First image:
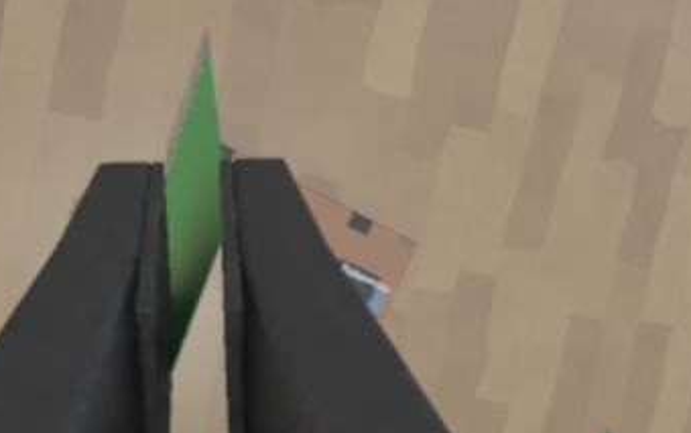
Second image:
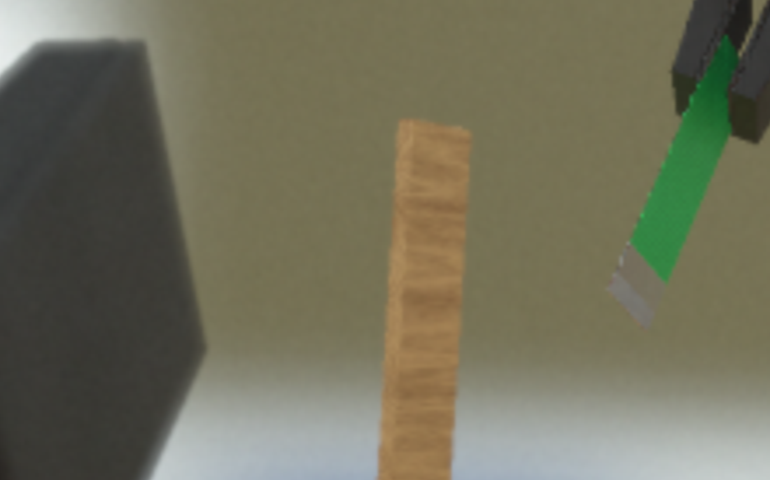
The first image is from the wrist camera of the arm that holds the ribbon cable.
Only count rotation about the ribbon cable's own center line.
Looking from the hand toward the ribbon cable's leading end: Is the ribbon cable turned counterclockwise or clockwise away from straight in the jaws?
clockwise

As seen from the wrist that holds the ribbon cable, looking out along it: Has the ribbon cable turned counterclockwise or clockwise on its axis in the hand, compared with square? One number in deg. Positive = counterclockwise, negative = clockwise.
-19.6

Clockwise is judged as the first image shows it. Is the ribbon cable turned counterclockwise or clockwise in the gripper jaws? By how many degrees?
19.6° clockwise

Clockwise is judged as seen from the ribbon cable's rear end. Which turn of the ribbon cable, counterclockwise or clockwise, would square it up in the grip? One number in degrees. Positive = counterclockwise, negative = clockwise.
+19.6
